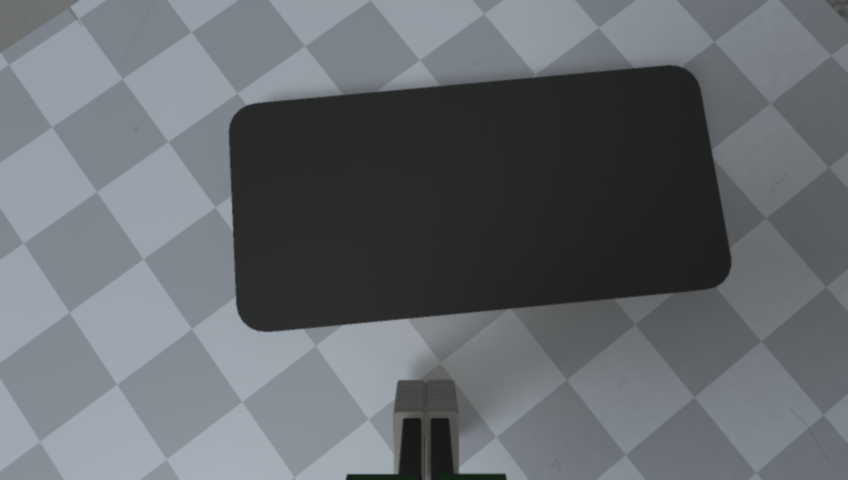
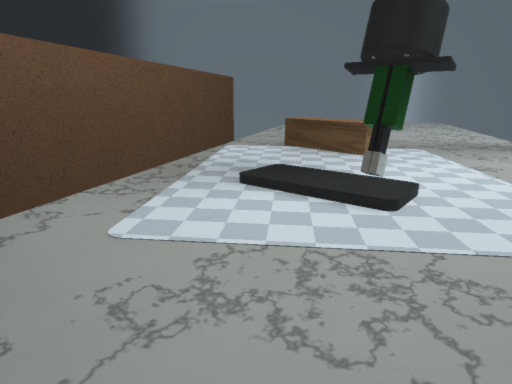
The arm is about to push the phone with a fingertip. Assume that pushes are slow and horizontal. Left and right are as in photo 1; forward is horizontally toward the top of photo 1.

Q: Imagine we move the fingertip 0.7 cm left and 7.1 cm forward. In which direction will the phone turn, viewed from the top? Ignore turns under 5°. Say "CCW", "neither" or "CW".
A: CW
